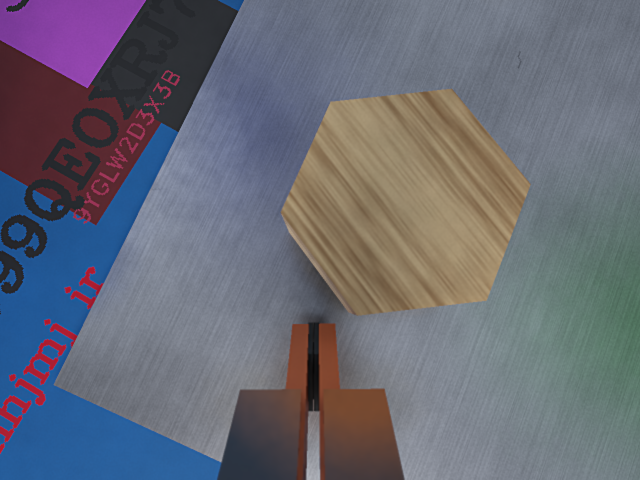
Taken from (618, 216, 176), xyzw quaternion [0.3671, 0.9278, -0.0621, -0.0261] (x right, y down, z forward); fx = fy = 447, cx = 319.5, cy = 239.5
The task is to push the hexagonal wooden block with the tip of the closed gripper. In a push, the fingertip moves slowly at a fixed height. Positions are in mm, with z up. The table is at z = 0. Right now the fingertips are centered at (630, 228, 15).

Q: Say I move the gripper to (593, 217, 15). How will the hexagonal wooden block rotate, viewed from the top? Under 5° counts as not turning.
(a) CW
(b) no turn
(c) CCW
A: b

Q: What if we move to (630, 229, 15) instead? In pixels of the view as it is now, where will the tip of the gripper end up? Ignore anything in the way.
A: (316, 352)

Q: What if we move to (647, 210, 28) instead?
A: (238, 350)

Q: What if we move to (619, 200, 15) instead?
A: (285, 268)
